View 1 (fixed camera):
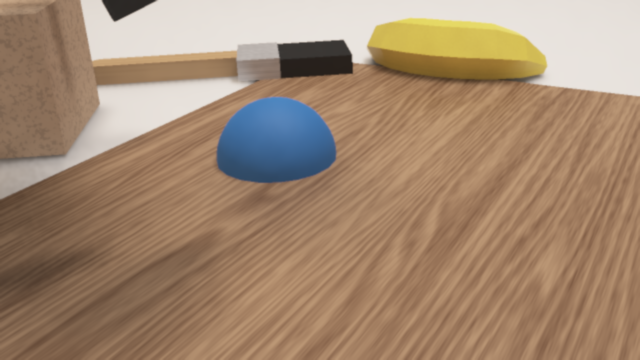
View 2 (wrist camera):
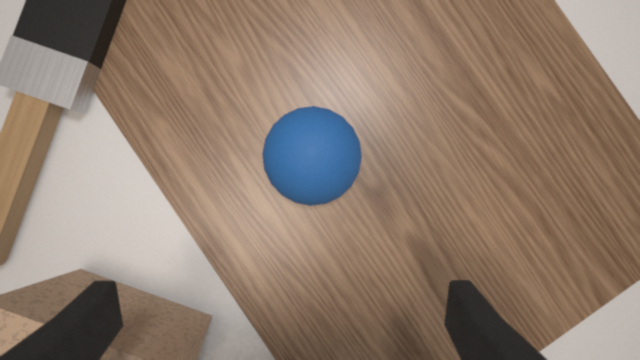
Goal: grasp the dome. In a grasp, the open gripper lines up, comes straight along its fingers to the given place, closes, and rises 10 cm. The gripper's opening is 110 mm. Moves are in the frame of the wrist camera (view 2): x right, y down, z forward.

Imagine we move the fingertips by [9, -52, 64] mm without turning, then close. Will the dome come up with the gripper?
No.
